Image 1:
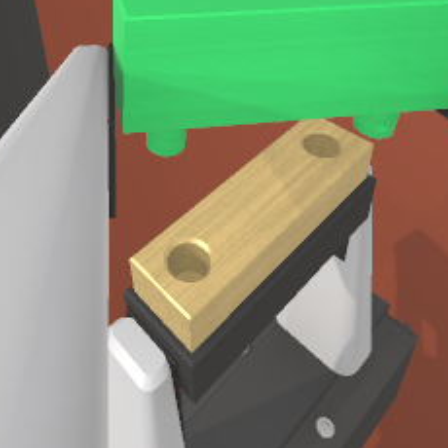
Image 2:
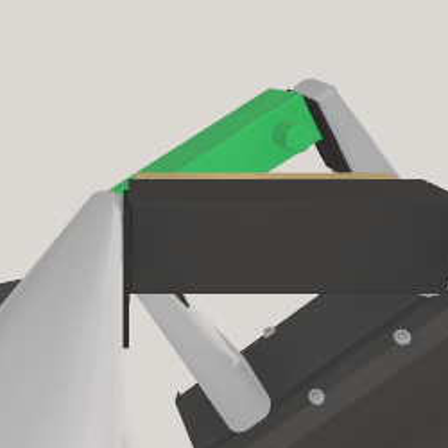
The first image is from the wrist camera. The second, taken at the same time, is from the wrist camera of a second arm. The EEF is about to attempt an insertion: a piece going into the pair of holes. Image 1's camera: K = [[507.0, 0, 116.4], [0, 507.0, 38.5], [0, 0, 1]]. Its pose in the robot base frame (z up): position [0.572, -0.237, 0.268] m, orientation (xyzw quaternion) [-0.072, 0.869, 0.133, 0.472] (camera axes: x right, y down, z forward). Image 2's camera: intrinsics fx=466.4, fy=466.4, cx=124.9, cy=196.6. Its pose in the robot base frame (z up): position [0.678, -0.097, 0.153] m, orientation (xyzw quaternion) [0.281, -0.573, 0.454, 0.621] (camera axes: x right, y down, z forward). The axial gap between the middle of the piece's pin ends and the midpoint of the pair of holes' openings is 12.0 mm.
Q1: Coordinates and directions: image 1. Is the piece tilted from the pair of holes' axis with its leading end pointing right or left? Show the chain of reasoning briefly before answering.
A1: Leading end at (271, 136)
20 mm back along its center line: (289, 42)
If it were straight, that would be at (276, 46)
The difference has a component of 12.9 px right
At about 6.42 px/mm, that's 12.9 / 6.42 = 2.0 mm
Its back end leans asin(2.0 / 20) = 6° that way, so its leading end points left
So: left

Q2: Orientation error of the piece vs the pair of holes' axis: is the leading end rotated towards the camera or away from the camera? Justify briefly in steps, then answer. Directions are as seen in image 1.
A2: Leading end at (271, 136)
20 mm back along its center line: (289, 42)
If it were straight, that would be at (276, 46)
The difference has a component of 4.8 px away from the camera
At about 3.31 px/mm, that's 4.8 / 3.31 = 1.5 mm
Its back end leans asin(1.5 / 20) = 4° that way, so its leading end points towards the camera
So: towards

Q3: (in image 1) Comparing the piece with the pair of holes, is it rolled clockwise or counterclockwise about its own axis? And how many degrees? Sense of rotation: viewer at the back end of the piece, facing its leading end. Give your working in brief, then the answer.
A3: Across its leading end, its midline runs from (146, 146) to (388, 127)
Matched to the pair of holes, that would run from (181, 196) to (339, 91)
So it's rolled about 32° clockwise
So: 32 degrees clockwise

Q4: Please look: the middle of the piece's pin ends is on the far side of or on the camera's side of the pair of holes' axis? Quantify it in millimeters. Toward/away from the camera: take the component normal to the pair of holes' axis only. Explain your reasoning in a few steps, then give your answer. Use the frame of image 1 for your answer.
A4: Image 1: leading end at (271, 136), pair of holes at (261, 195)
Image 2: leading end at (230, 183), pair of holes at (257, 204)
Let g be the gap along the axis, d the offset away from image 1's camera, and s the offset to the right in image 1
s ≈ 1.0 mm
In image 1 it looks 10.5 mm out along the axis: 0.66 g + 0.75 d - 0.01 s = 10.5
In image 2 it looks 7.9 mm out along the axis: 0.42 g + 0.88 d - 0.24 s = 7.9
Solving: g = 11.8 mm, d = 3.6 mm
So: 3.6 mm to the far side

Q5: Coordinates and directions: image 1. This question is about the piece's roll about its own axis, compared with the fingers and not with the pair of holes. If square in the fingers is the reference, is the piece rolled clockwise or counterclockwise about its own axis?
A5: counterclockwise
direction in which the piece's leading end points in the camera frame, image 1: [-0.01, 0.87, 0.49]
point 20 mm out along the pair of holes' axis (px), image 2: (236, 178)
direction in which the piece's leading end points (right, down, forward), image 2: [0.12, 0.28, -0.95]
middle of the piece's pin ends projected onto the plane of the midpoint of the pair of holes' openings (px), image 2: (241, 199)
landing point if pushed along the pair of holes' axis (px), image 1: (268, 182)
